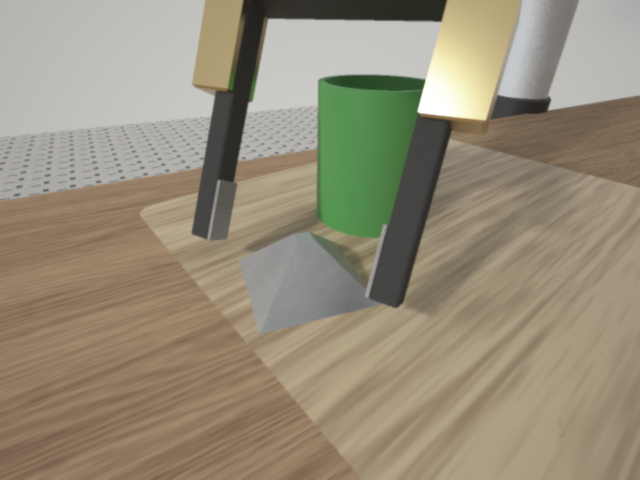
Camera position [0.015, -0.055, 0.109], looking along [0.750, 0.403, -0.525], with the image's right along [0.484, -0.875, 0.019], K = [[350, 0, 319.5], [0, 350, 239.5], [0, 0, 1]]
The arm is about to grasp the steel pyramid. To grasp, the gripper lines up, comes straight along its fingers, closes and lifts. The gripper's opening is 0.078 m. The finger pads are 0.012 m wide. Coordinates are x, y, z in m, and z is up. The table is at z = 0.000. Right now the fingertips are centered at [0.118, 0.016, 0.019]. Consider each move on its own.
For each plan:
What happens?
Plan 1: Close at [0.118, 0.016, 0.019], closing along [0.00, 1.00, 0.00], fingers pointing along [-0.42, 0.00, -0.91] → It slips out of the fingers as they lift.
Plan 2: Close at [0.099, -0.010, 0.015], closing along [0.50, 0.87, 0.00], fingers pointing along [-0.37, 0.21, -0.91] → A finger hits the steel pyramid on the way in.
